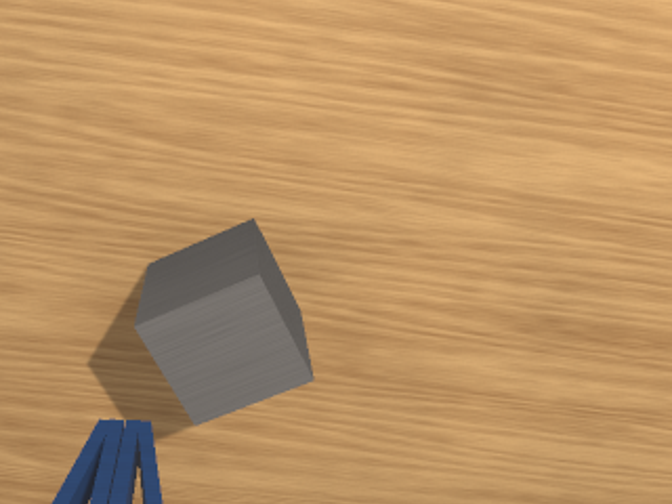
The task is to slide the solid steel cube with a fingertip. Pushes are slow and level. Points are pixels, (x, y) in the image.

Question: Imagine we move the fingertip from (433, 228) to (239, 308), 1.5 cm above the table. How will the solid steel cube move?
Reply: It slides along with almost no turn.
